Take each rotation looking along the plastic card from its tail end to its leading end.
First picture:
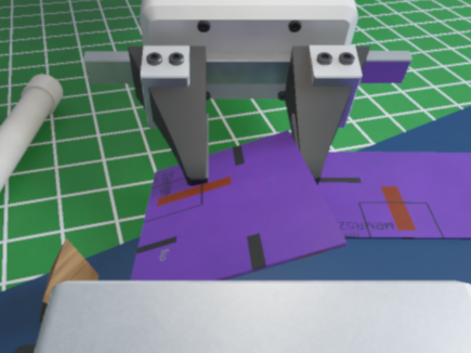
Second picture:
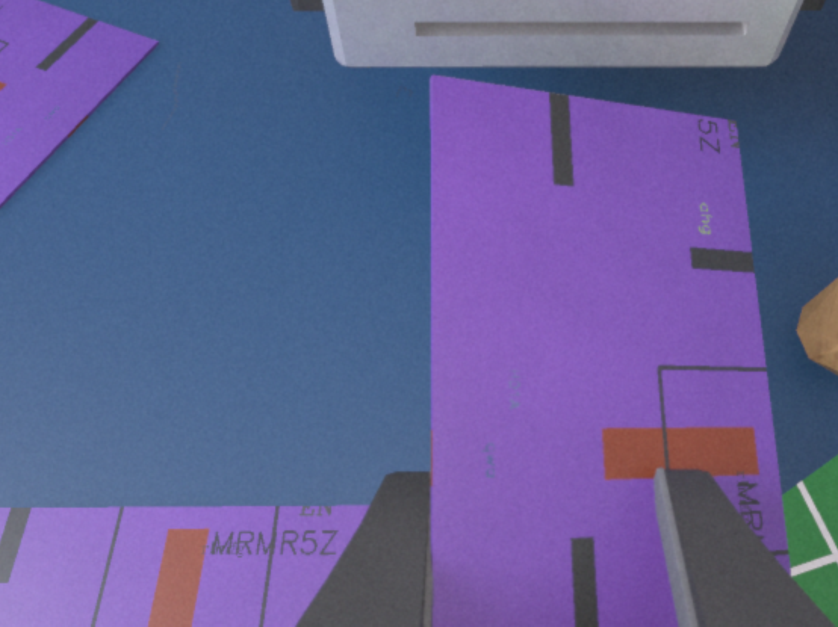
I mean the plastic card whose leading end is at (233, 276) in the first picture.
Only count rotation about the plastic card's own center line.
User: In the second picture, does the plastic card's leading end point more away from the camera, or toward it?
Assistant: Away
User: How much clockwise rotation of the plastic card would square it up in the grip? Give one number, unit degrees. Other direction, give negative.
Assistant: -18
